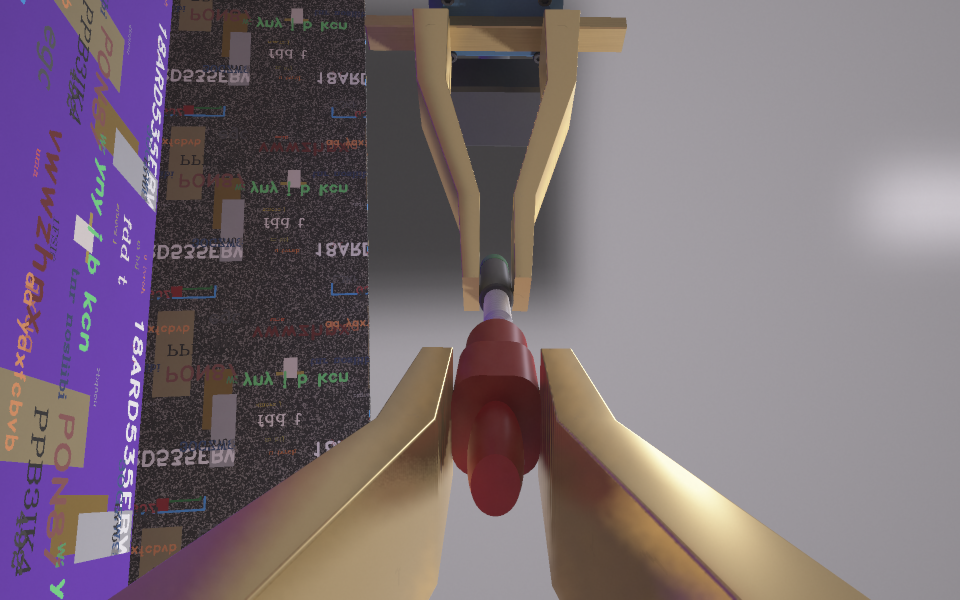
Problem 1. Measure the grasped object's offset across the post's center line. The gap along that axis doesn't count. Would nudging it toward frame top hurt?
Yes

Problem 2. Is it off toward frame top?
Yes

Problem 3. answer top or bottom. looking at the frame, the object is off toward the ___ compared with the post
top

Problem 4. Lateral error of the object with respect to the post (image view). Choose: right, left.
Left

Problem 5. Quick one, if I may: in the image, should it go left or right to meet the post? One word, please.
right
